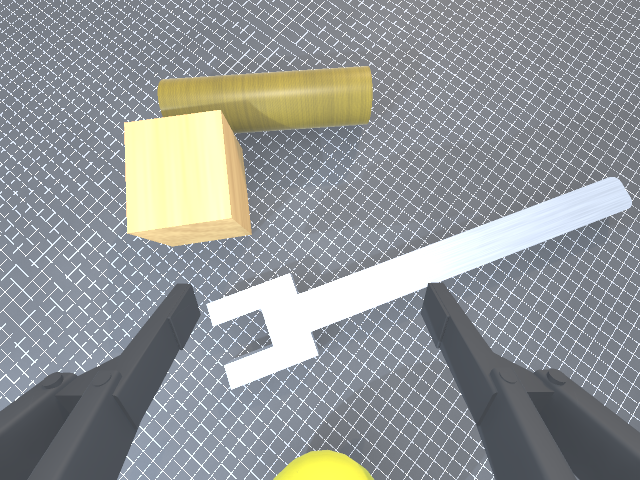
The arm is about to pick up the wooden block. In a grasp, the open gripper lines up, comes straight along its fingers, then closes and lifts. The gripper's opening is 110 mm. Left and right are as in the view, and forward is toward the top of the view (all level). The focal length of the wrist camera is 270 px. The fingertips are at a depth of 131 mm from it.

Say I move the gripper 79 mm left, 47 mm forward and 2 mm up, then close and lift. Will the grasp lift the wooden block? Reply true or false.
false

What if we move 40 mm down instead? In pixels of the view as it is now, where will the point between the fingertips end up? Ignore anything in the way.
(312, 296)

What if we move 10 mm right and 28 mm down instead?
(328, 297)
